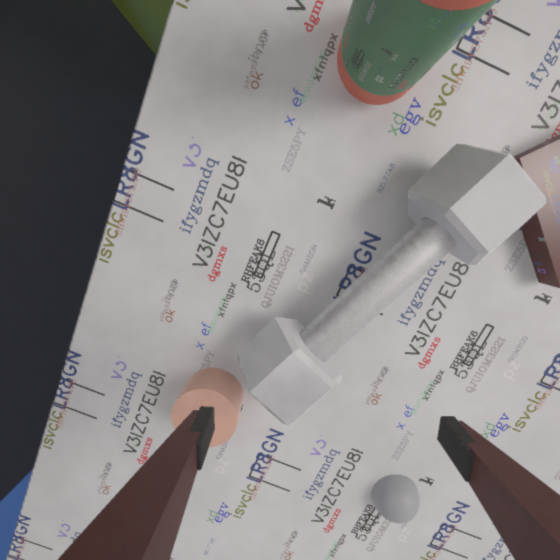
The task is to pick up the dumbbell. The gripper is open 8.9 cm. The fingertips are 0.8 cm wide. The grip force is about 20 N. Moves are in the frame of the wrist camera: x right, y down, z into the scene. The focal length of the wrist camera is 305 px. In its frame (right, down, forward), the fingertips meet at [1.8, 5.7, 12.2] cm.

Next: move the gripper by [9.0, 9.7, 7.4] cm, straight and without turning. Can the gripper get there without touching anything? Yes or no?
Yes

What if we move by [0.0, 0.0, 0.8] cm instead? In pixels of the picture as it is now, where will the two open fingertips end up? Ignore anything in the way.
[218, 410] and [428, 418]

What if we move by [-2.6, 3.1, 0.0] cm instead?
[150, 494] and [373, 504]

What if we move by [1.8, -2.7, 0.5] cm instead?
[261, 348] and [476, 355]
